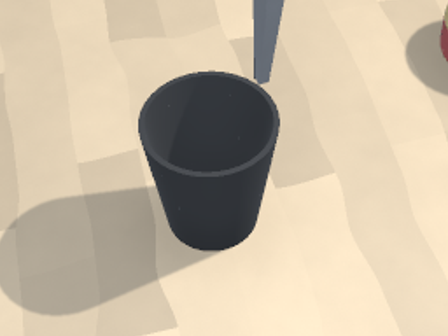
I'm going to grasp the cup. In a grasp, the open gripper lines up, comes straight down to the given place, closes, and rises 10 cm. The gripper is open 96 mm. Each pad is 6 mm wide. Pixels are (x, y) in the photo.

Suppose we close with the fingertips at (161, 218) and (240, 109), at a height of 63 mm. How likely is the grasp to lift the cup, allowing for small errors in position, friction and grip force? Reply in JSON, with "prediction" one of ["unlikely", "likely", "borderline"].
{"prediction": "unlikely"}
